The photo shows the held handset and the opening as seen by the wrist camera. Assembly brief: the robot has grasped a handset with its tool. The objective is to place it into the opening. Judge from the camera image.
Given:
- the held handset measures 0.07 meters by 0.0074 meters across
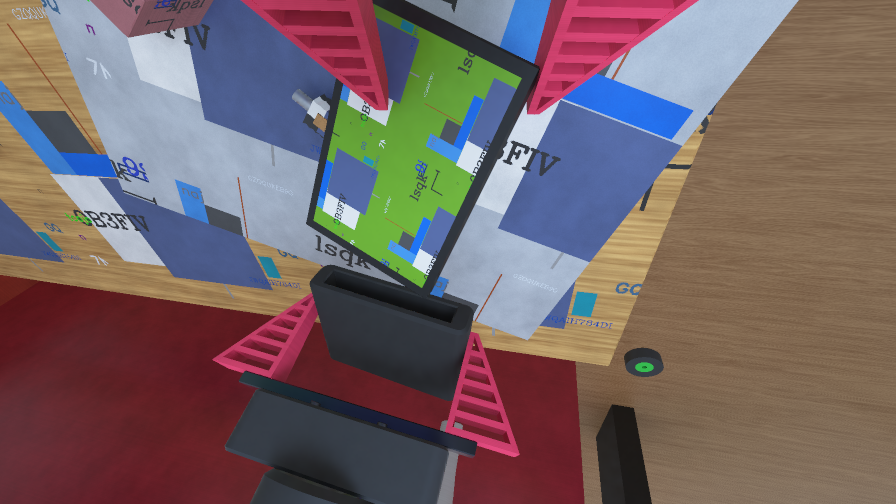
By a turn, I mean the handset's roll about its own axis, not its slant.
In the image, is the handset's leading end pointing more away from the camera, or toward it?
away
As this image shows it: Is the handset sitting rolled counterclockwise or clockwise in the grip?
clockwise
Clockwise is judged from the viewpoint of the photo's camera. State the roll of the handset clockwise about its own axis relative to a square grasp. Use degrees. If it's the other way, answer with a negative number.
22
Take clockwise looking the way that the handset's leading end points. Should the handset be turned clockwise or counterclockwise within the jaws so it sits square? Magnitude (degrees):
22 deg counterclockwise
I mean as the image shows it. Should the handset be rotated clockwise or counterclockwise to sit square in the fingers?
counterclockwise
